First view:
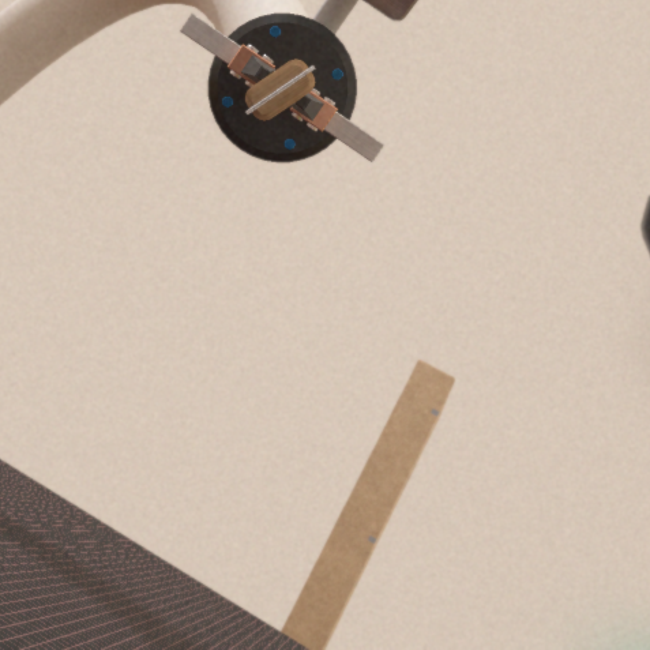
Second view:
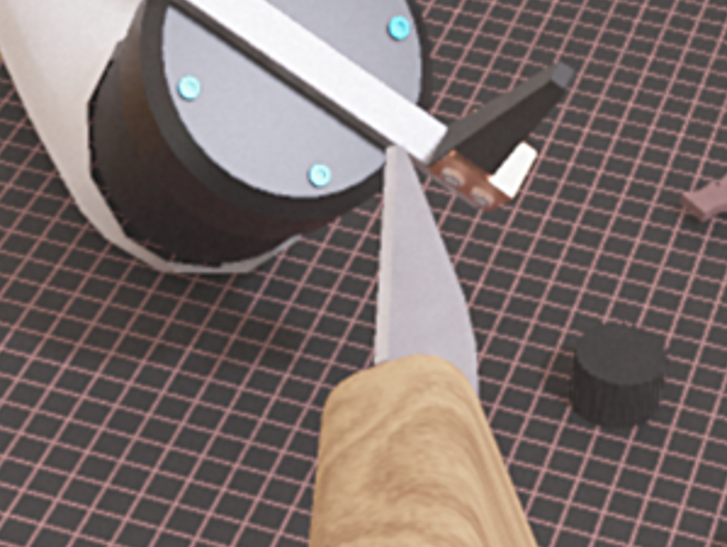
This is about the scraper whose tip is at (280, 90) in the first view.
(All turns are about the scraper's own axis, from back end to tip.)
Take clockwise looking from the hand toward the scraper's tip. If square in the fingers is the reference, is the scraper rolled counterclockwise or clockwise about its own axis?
counterclockwise
